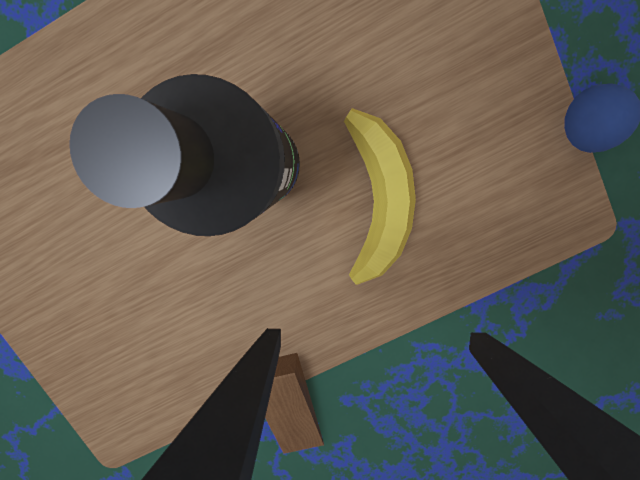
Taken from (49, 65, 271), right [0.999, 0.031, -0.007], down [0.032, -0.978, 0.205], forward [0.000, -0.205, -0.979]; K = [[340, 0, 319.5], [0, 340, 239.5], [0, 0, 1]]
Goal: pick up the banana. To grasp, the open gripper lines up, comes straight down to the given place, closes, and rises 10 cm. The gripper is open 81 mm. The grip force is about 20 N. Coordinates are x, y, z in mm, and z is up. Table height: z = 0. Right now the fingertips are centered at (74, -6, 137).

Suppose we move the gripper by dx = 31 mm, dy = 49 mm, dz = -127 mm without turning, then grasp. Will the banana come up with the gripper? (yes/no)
yes
